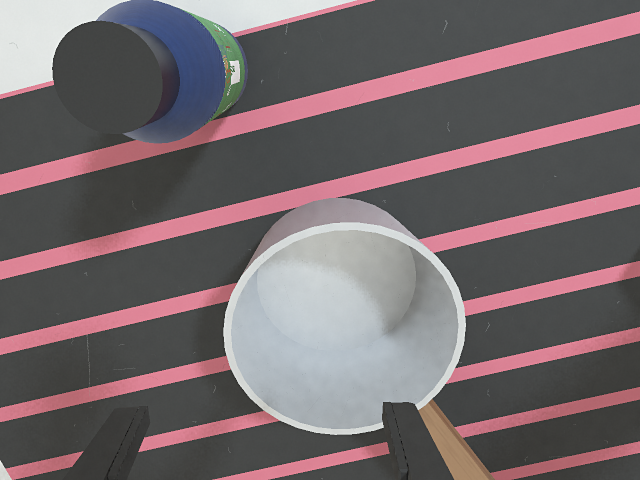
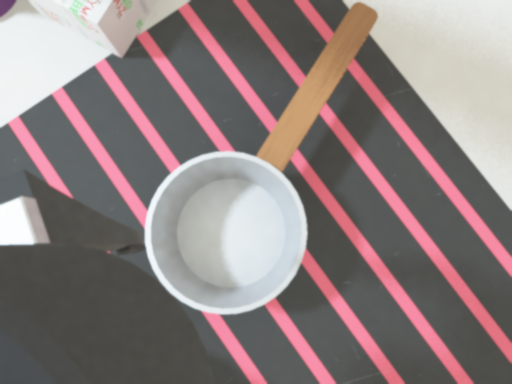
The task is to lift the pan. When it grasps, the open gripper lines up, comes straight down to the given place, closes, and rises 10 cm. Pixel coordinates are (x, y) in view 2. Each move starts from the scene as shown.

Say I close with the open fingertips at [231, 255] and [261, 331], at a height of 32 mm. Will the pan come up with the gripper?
Yes.

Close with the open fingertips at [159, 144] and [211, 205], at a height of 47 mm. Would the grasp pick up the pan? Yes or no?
Yes

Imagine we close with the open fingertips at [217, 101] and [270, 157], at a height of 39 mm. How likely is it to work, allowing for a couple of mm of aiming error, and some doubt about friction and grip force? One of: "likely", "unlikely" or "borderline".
unlikely

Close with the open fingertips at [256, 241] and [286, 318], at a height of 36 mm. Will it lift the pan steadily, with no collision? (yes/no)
no

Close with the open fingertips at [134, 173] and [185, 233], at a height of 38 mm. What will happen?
It swings in the fingers, since they grip too far from its center of mass.

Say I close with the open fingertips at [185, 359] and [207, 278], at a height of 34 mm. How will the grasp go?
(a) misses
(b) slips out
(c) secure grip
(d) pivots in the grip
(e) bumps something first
c
